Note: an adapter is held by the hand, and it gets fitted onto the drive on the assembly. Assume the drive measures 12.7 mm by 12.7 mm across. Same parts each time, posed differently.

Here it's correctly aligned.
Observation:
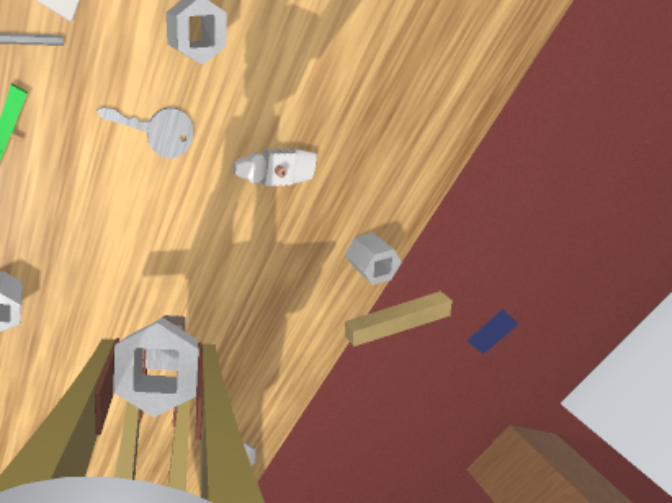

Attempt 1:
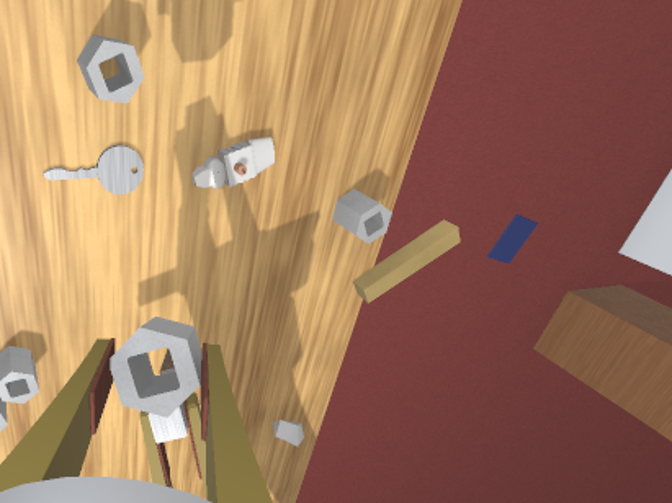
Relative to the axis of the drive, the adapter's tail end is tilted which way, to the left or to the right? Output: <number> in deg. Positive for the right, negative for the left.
-4
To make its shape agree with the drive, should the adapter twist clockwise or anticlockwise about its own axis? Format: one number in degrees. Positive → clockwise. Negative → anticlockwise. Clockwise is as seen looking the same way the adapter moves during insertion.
2
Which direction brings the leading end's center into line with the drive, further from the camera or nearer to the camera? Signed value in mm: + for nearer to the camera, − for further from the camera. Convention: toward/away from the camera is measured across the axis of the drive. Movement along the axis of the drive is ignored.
-29.4
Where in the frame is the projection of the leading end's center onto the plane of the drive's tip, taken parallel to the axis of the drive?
[168, 349]

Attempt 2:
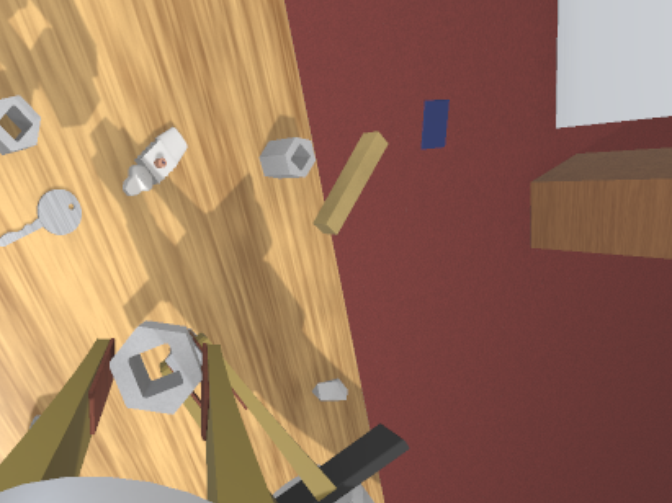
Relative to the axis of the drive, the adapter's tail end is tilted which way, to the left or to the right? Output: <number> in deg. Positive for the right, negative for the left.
0
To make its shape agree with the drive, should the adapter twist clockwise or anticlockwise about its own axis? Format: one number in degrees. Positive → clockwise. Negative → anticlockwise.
-19
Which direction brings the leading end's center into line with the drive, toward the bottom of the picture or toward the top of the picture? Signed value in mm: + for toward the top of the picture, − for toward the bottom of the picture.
-3.2
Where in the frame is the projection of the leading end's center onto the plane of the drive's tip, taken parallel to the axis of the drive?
[163, 353]

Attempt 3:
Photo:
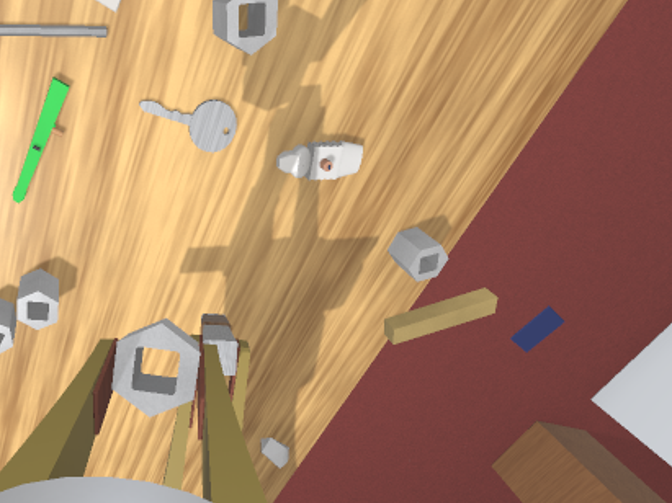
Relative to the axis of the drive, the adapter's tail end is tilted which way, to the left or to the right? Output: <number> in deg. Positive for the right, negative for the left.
2
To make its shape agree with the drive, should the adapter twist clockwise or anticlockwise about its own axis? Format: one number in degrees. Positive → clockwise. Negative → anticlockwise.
-5
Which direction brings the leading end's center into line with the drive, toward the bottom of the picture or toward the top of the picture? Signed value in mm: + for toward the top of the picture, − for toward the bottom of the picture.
-0.9
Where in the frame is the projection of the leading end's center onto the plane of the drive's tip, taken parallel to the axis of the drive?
[162, 355]

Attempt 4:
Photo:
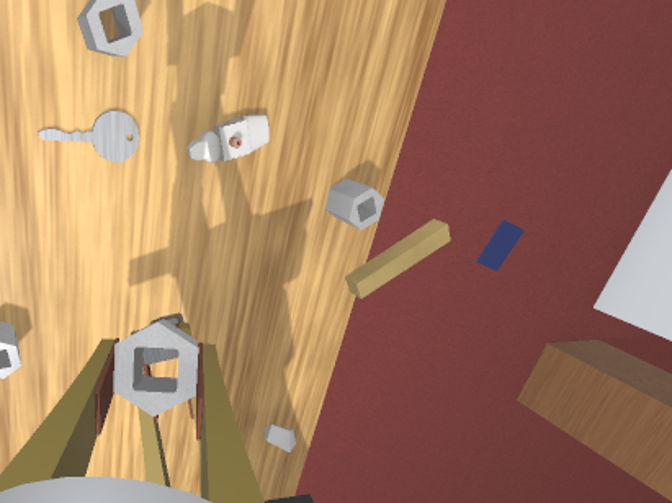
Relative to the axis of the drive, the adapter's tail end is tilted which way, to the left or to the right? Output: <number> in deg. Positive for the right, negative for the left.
0
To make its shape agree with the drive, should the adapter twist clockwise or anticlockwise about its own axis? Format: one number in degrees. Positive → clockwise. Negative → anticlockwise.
-16
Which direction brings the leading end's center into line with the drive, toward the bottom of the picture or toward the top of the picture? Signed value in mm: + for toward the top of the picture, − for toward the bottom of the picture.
5.0
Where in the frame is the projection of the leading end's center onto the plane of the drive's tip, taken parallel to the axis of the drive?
[162, 358]

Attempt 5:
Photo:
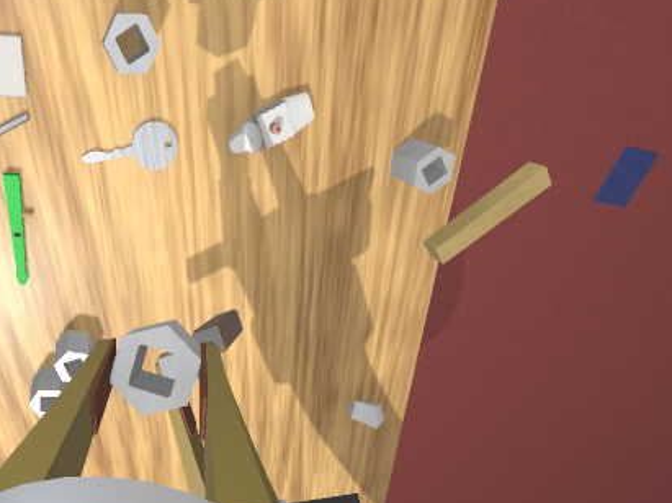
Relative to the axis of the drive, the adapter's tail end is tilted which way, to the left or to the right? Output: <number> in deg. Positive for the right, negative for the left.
10
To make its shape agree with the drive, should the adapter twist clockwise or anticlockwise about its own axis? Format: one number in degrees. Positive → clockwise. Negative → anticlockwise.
-36
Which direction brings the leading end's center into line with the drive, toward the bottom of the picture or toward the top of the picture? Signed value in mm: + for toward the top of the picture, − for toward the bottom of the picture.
-7.8
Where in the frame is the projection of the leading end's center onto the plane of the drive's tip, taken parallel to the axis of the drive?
[174, 350]

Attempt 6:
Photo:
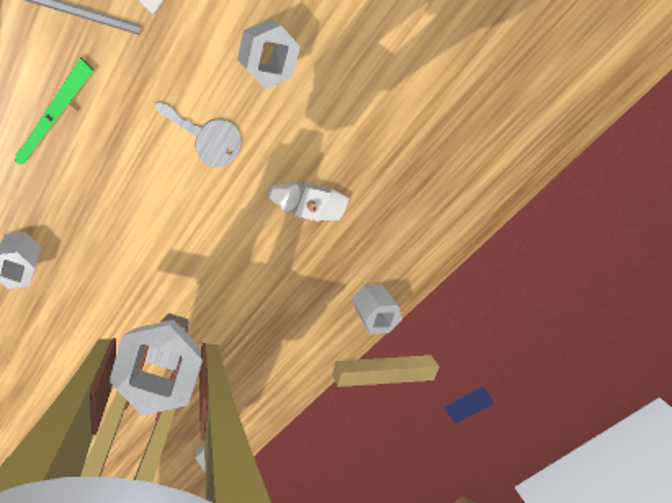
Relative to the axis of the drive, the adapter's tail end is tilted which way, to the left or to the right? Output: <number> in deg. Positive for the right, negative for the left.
0
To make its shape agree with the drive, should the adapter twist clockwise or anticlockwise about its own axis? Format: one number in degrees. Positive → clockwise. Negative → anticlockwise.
0
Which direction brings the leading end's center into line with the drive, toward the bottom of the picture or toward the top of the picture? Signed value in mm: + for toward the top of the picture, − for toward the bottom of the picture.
-0.1
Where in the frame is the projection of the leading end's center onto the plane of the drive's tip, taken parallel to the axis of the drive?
[164, 350]
